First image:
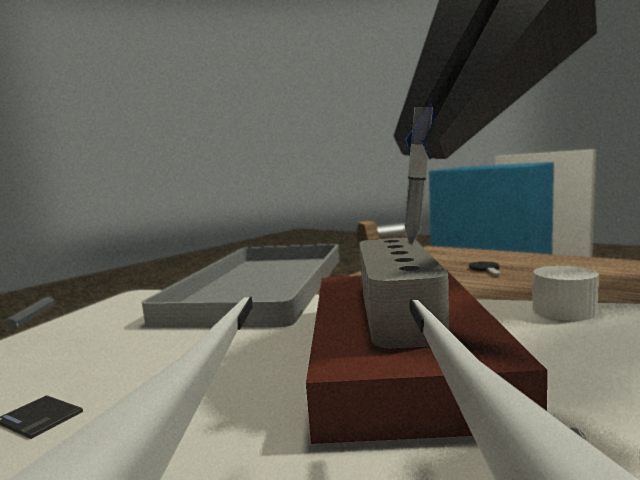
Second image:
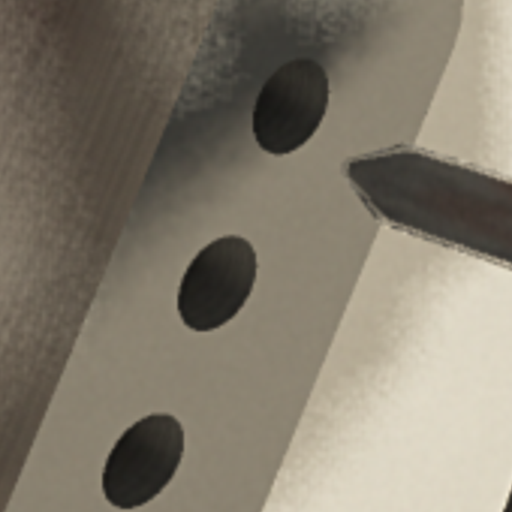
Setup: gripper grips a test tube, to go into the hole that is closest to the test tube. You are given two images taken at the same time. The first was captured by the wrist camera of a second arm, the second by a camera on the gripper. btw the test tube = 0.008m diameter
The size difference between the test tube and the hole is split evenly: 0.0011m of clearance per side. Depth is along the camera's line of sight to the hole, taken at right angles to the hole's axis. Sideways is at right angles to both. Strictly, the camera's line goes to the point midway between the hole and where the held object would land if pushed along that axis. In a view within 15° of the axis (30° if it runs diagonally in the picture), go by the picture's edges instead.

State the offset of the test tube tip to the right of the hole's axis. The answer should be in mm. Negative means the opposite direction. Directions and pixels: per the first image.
0.8
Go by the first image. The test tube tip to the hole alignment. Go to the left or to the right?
left
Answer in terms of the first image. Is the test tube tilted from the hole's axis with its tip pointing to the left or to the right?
left
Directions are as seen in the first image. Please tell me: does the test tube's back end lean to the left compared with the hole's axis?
no
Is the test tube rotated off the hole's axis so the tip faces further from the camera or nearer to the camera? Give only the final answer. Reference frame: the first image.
further
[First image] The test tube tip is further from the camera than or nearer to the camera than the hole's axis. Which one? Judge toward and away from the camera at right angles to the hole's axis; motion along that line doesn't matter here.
further
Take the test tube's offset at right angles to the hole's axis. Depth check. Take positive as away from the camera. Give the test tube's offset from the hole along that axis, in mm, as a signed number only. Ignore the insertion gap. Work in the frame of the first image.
+2.9
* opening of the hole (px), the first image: [409, 268]
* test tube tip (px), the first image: [410, 244]
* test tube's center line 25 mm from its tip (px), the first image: [415, 193]
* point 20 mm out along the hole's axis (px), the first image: [408, 226]
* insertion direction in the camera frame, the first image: [0.07, 0.98, 0.18]
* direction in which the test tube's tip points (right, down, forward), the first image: [-0.04, 0.95, 0.30]
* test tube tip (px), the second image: [348, 168]
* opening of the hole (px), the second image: [291, 106]
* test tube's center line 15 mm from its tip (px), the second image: [456, 204]
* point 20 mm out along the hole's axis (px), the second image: [434, 177]
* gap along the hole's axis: 10.8 mm
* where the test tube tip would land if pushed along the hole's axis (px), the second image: [273, 129]
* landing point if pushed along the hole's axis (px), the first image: [411, 266]
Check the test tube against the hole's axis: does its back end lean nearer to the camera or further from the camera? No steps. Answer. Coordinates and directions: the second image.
nearer
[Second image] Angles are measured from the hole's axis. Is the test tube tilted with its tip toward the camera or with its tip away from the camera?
It's tilted 7° with its tip away from the camera.
